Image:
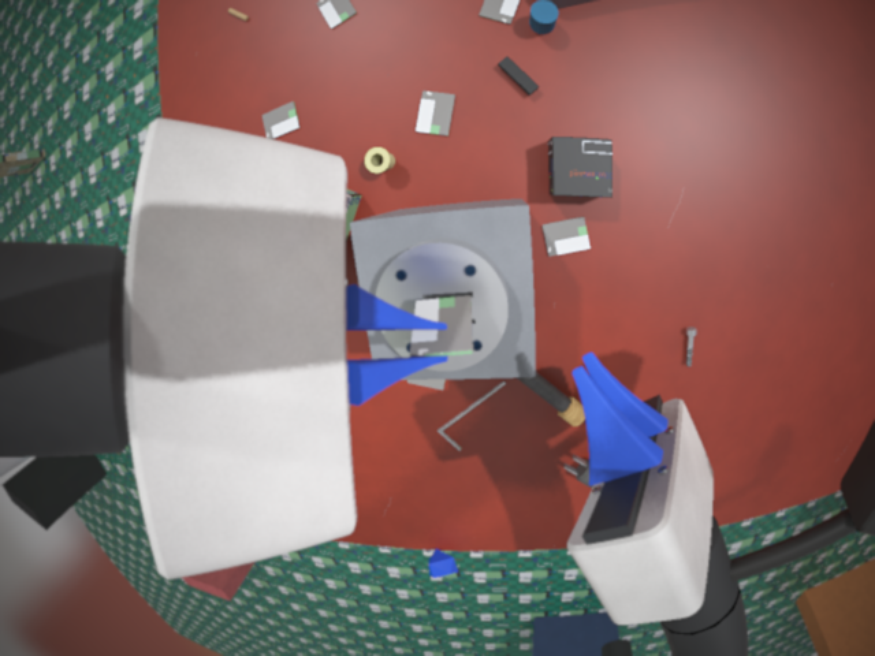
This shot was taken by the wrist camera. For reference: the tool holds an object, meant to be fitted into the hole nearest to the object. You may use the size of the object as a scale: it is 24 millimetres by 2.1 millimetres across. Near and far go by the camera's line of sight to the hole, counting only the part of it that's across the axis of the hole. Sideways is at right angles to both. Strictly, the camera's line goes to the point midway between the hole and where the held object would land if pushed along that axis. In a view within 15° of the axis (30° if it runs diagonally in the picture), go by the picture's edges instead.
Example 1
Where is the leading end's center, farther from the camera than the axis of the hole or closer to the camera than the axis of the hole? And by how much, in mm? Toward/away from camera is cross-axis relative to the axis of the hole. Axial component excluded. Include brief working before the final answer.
Leading end at (443, 299), hole at (447, 295)
Gap along the axis ≈ 15.0 mm
Pushed straight in, it lands at (448, 290)
Its miss has a component of 4.8 px closer to the camera
Scale that way ≈ 2.01 px/mm
Offset = 4.8 / 2.01 = 2.4 mm
So: 2.4 mm closer

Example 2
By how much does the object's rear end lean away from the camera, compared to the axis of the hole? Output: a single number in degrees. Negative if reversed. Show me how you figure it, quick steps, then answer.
Leading end at (443, 299)
30 mm back along its center line: (441, 350)
If it were straight, that would be at (430, 323)
The difference has a component of 22.3 px farther from the camera
At about 2.44 px/mm, that's 22.3 / 2.44 = 9.1 mm
Its rear end leans asin(9.1 / 30) = 18° that way, so its leading end points closer to the camera
So: 18

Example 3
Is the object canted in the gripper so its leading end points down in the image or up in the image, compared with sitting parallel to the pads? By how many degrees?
46° up

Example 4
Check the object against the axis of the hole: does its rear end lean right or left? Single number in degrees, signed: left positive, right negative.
-17

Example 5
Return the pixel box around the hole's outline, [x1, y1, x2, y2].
[422, 291, 473, 299]

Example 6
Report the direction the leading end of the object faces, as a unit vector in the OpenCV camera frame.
[0.04, -0.70, 0.71]

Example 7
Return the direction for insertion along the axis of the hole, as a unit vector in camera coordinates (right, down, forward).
[0.17, -0.35, 0.92]

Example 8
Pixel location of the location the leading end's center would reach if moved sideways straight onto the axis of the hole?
(442, 305)
